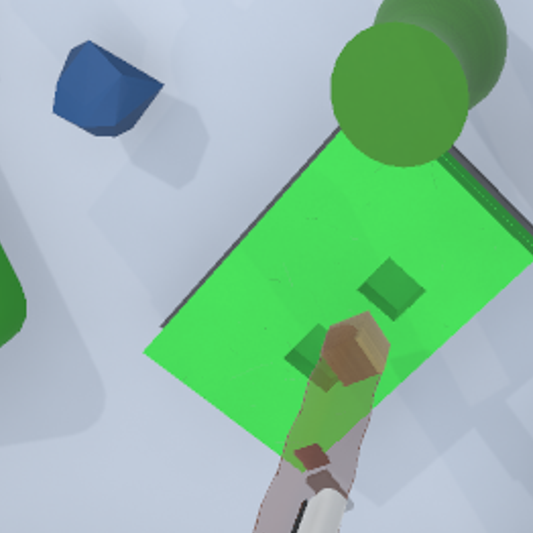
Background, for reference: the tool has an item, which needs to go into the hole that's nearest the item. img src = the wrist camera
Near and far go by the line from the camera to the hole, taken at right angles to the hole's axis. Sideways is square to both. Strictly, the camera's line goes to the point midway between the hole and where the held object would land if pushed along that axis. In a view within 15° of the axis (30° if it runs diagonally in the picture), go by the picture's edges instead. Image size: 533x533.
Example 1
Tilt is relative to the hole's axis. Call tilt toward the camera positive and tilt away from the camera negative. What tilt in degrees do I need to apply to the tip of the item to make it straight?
-8°
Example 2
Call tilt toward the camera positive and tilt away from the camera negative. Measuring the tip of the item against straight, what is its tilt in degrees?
+8°
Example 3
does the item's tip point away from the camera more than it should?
no
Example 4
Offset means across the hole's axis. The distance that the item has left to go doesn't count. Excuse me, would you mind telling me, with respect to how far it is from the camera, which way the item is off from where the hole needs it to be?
Too far from the camera
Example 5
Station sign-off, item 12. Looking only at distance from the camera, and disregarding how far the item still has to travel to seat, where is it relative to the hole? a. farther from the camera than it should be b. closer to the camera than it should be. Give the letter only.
a
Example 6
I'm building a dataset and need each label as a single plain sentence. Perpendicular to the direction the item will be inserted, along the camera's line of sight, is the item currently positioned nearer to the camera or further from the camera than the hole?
It is positioned further from the camera.
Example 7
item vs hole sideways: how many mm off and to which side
2.7 mm, left
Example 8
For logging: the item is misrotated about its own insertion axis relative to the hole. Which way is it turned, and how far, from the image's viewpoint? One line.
clockwise 20 degrees
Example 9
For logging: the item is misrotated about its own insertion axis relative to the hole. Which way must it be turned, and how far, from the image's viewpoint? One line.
counterclockwise 20 degrees
